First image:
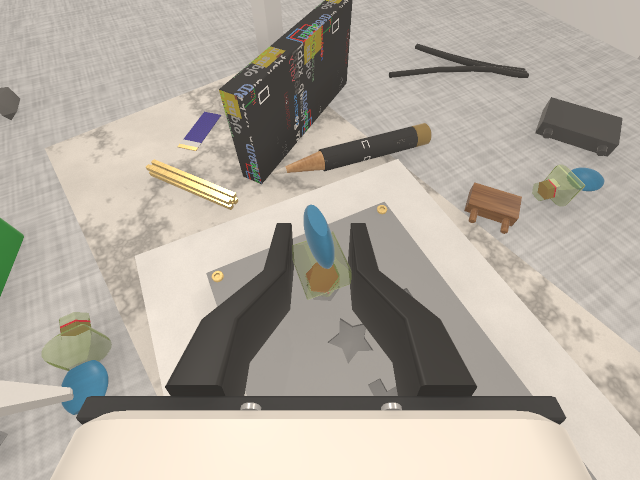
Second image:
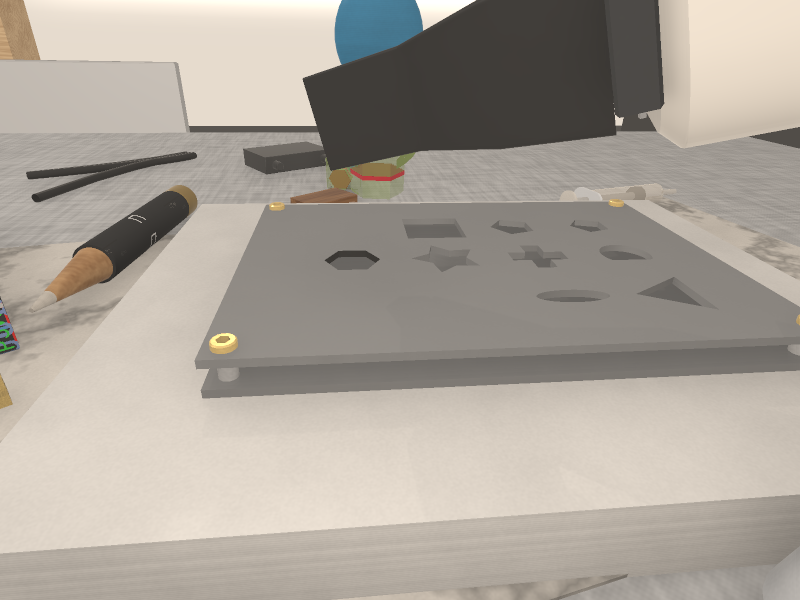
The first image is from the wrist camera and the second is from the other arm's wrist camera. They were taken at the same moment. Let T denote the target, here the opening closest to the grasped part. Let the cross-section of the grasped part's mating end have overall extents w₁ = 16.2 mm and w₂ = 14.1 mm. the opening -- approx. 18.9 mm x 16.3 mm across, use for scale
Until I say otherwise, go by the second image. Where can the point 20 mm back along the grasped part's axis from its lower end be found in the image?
(377, 124)
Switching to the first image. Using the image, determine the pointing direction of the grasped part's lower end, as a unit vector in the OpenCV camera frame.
[0.04, 0.52, 0.85]
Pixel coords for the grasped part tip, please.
(322, 282)
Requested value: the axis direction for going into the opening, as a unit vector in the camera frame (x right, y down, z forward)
[0.00, 0.55, 0.84]
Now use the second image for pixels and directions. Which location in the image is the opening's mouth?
(352, 259)
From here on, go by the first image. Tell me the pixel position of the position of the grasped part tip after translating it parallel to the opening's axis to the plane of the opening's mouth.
(322, 302)
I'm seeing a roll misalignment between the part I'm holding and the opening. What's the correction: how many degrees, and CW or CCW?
6° CCW
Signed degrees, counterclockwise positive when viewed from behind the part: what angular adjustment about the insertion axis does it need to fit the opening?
+6
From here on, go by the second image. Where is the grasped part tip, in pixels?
(377, 191)
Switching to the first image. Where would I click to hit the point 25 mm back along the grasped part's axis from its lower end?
(320, 258)
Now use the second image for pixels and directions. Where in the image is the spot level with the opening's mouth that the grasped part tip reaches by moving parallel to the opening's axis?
(377, 264)
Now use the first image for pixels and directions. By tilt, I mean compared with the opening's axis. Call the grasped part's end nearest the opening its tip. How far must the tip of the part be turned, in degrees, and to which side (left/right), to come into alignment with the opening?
2 degrees, left
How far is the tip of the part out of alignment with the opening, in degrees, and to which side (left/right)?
2 degrees, right
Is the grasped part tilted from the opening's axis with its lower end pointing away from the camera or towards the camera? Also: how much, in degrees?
2° away
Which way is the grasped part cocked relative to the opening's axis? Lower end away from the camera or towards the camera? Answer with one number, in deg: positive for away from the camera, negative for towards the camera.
2
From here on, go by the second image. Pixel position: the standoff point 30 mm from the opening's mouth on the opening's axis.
(350, 170)
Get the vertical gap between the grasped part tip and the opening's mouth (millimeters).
24.5
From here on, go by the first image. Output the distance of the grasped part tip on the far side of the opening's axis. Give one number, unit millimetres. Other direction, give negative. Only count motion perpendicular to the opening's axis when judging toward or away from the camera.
-9.2
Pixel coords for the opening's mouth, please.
(323, 286)
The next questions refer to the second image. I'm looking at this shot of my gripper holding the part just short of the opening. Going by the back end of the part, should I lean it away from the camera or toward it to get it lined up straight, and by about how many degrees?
Away from the camera, 3°
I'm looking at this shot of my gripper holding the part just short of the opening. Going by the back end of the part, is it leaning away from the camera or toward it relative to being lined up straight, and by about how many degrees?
Toward the camera, 3°
